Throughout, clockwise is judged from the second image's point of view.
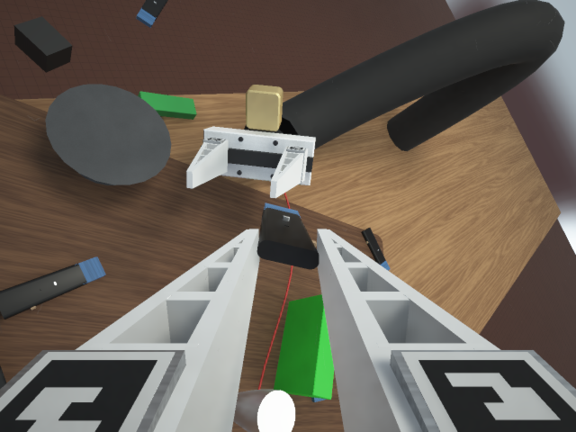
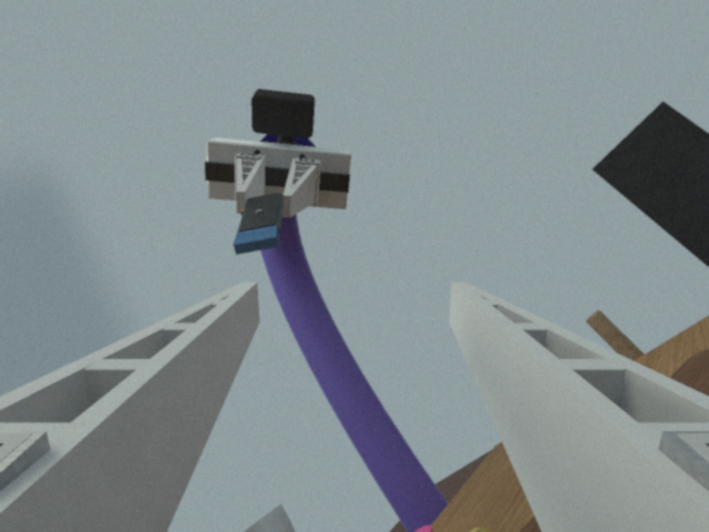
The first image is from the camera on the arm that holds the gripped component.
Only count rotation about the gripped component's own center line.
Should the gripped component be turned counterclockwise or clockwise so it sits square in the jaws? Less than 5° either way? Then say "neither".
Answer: clockwise
